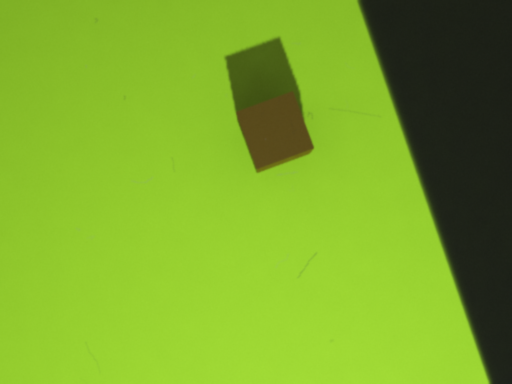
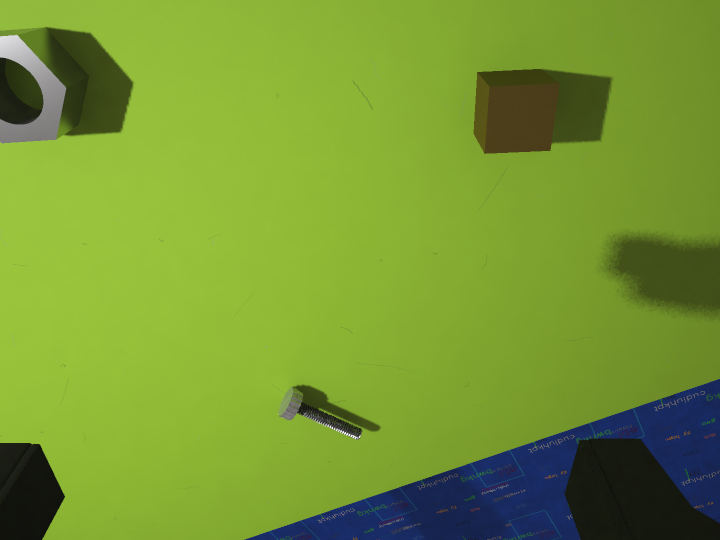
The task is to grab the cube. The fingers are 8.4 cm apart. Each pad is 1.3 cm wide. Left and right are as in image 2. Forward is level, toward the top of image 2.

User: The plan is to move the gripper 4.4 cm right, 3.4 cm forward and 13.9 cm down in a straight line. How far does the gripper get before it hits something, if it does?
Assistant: About 14.3 cm
